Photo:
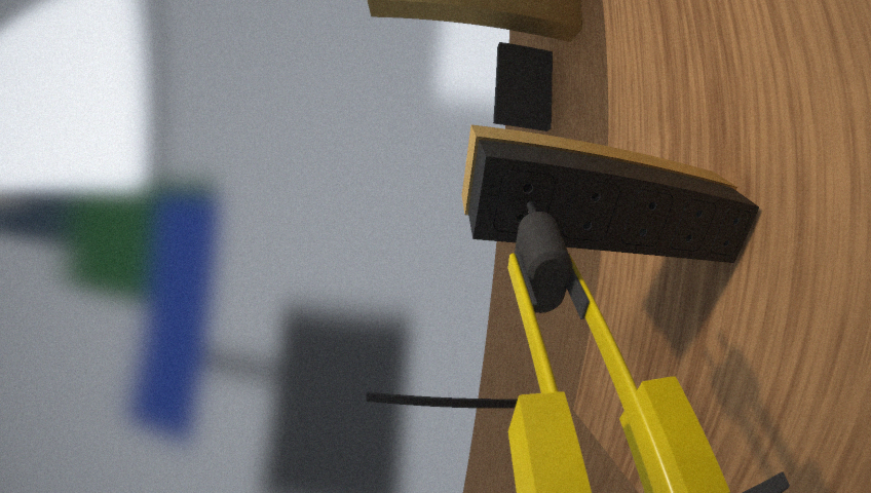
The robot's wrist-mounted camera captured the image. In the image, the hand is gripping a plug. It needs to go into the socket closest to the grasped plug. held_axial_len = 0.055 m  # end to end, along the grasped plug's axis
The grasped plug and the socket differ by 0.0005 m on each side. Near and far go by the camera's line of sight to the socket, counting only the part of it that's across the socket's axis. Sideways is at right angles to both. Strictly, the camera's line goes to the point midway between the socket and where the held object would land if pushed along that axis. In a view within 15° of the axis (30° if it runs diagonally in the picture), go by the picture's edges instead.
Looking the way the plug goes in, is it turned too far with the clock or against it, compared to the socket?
Against it
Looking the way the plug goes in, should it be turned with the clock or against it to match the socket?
With it
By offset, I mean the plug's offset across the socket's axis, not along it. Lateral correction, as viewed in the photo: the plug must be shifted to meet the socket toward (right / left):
Right
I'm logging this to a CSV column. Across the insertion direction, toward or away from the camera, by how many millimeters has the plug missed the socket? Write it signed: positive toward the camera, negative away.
-3.3
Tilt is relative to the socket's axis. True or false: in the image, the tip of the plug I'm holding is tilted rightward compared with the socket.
True
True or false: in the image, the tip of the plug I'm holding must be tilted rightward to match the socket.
False
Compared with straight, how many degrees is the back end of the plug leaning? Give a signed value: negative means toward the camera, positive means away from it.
+2°
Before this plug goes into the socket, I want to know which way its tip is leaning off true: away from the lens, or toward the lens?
Toward the lens
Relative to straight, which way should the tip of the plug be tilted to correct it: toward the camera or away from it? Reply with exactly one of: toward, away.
away
